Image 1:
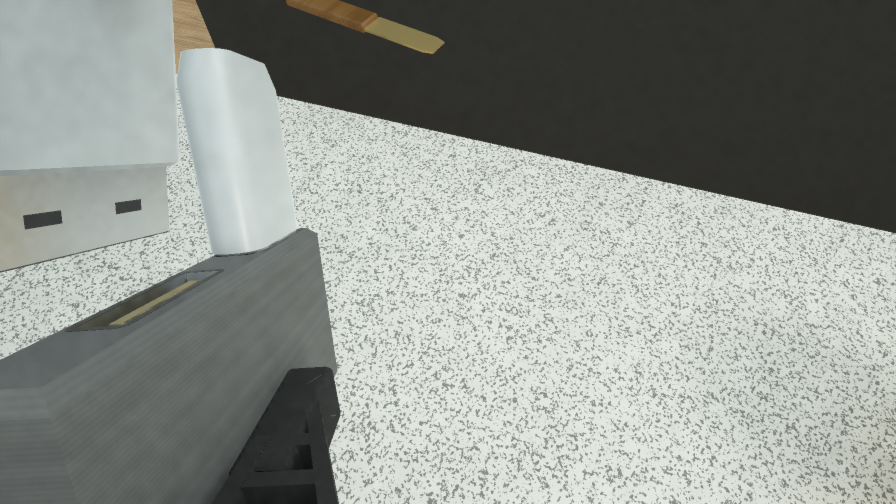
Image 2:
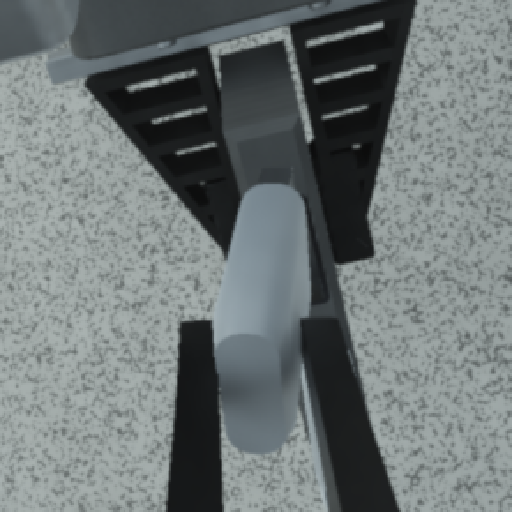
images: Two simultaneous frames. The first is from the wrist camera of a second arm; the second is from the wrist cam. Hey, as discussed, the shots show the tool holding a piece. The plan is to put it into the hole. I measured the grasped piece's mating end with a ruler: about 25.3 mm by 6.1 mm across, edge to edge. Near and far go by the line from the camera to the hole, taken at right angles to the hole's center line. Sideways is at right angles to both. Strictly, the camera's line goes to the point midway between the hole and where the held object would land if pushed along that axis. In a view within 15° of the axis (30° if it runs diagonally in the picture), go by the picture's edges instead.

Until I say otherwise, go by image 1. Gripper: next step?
Tilt the piece's tail end 8° to the left and 6° away from the viewer, pivoting on its tip. Roll it 8° anticlockwise, as seen from its tail end. Shift the piece 8.2 mm to the right and 12.3 mm away from the viewer. Then guide it straight in.
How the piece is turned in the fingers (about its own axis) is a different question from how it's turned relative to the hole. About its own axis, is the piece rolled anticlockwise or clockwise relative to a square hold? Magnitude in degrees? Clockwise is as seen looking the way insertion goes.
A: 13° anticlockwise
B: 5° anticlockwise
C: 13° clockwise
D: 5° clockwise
B
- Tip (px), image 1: (72, 247)
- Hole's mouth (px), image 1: (158, 294)
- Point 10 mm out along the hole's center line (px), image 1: (144, 234)
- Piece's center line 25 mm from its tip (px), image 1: (48, 30)
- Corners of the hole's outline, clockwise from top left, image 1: (73, 328), (184, 273), (219, 270), (121, 325)
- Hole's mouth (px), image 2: (298, 253)
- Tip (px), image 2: (281, 223)
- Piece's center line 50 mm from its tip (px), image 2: (253, 388)
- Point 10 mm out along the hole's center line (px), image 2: (302, 278)
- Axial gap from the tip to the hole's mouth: 11.4 mm
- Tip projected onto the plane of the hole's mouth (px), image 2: (277, 196)
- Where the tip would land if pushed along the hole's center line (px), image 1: (96, 332)
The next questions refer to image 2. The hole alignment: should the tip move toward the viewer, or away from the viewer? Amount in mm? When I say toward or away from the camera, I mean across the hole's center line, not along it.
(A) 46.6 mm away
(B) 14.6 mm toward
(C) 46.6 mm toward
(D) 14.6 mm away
D
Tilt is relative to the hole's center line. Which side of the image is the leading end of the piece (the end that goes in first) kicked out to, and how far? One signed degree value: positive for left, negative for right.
-10°
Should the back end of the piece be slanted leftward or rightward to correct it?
It should be slanted rightward.
